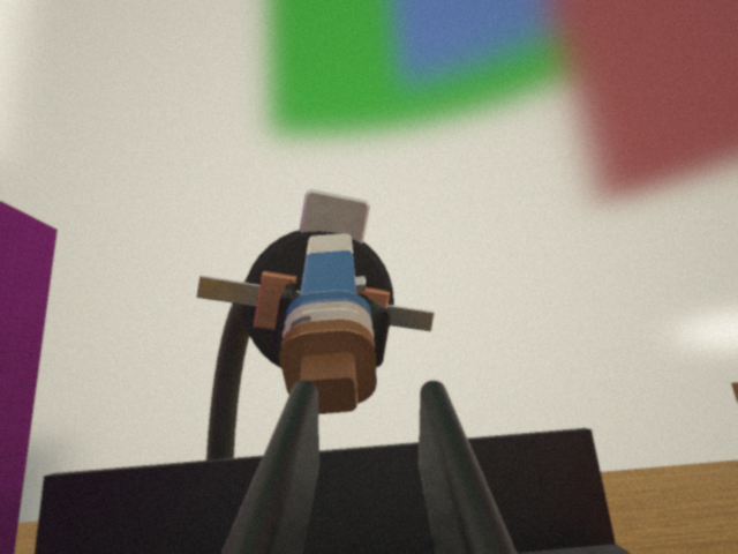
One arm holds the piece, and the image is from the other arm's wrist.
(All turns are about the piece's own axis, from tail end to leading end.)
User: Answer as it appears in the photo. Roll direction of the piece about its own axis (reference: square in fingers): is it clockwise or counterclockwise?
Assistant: counterclockwise
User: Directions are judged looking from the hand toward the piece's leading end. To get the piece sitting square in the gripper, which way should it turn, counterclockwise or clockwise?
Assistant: counterclockwise
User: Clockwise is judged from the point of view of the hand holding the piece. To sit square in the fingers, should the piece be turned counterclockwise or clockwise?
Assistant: counterclockwise
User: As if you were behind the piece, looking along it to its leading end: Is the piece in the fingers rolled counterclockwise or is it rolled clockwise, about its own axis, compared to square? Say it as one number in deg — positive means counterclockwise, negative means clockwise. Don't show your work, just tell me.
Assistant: -16
